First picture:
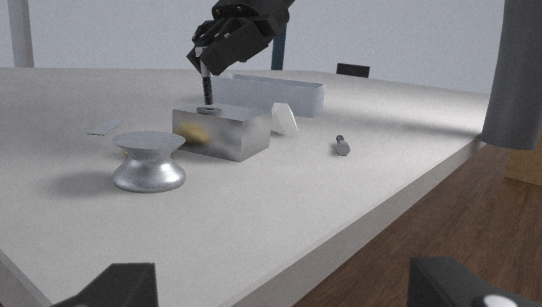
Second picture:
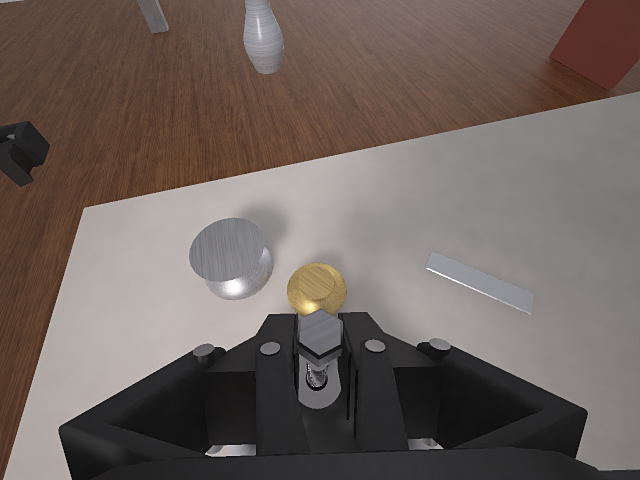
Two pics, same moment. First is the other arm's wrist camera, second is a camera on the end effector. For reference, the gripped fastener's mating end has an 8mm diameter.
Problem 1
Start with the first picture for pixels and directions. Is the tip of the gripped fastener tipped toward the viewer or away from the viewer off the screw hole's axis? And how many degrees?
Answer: 1 degree away
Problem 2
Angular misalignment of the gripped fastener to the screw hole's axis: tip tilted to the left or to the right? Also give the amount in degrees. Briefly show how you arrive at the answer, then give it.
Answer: Tip at [209, 104]
30 mm back along its center line: [205, 69]
If it were straight, that would be at [210, 69]
The difference has a component of 5.2 px to the left
At about 1.19 px/mm, that's 5.2 / 1.19 = 4.4 mm
Its top leans asin(4.4 / 30) = 8° that way, so its tip points to the right
So: 8 degrees right
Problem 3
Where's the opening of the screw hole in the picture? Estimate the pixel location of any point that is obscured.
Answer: [209, 109]
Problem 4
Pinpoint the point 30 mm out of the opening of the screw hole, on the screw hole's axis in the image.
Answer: [210, 74]
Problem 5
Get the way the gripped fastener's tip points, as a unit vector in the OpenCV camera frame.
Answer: [0.05, 0.94, 0.33]
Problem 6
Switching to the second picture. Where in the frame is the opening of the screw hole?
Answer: [316, 378]
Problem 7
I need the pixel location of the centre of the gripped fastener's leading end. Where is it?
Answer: [316, 376]
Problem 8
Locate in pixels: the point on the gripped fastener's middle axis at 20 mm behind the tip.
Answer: [317, 362]
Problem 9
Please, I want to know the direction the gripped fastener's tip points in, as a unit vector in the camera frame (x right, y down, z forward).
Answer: [-0.01, 0.65, 0.76]
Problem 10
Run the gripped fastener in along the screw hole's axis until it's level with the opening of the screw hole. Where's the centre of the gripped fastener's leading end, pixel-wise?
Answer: [316, 377]
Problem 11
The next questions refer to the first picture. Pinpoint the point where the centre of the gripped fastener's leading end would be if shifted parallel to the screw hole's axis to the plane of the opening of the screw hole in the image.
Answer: [209, 109]
